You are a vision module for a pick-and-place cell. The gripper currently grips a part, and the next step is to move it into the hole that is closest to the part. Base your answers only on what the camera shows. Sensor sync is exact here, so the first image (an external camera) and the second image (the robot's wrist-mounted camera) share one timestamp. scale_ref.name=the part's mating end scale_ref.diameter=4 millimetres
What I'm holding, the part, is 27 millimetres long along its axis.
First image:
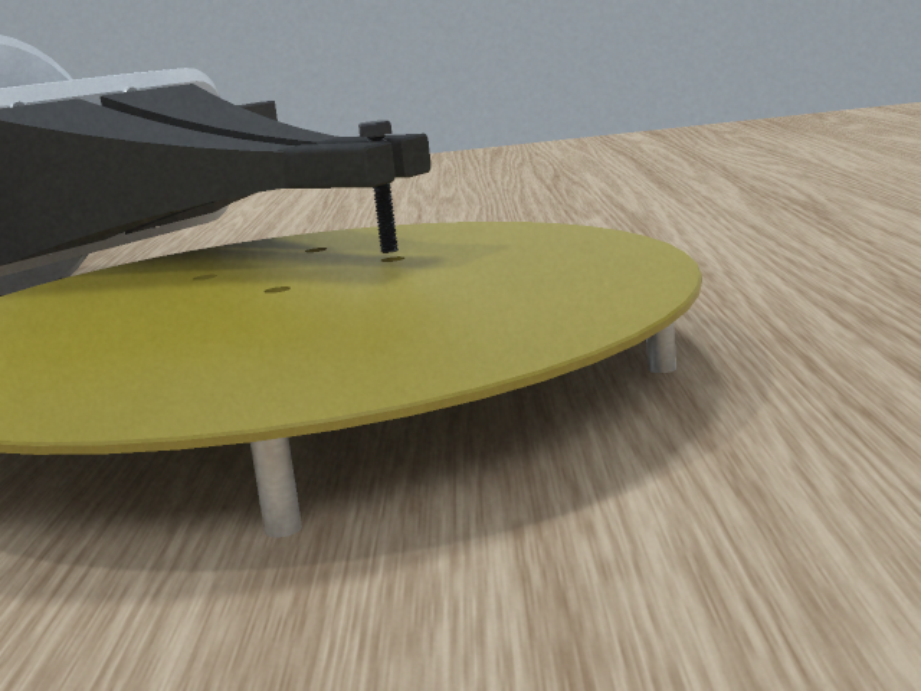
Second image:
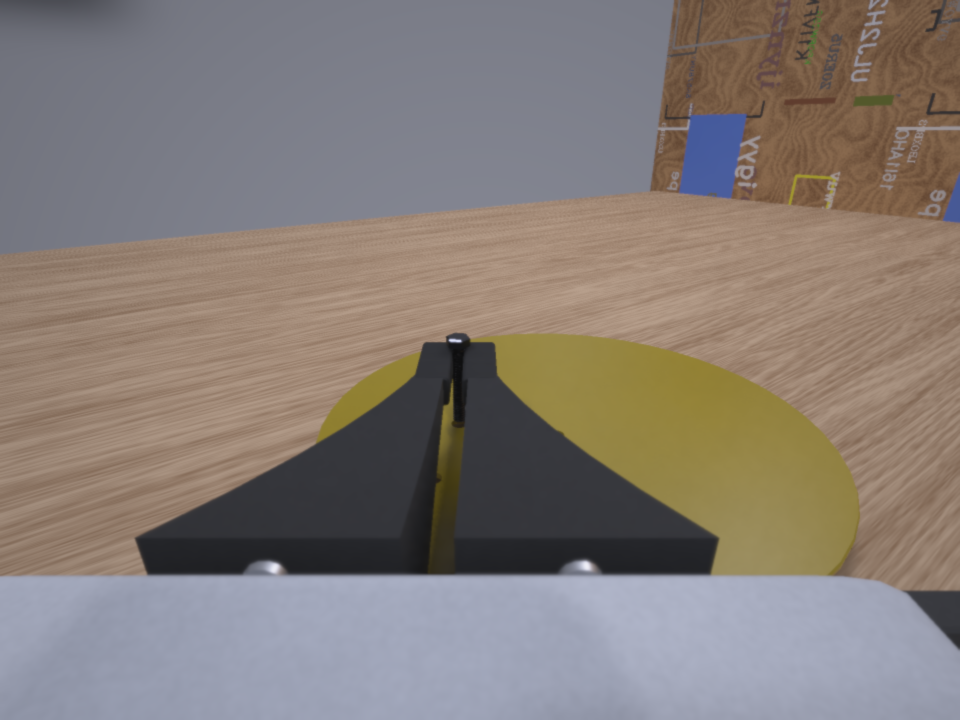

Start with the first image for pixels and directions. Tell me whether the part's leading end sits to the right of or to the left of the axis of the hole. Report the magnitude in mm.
left, 0.5 mm
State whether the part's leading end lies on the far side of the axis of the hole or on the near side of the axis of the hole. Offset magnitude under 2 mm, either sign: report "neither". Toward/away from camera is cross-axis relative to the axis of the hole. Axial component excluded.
neither
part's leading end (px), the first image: (389, 251)
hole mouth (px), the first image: (392, 259)
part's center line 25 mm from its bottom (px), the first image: (375, 131)
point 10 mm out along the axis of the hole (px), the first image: (387, 212)
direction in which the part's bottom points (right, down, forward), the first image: [0.10, 0.96, 0.26]
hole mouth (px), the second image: (459, 423)
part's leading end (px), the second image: (459, 419)
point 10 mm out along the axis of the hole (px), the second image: (459, 394)
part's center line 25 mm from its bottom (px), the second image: (458, 342)
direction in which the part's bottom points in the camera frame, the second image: [0.00, 0.92, 0.40]
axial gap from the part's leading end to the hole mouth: 1.7 mm
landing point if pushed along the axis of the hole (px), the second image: (459, 424)
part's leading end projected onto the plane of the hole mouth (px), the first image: (390, 259)
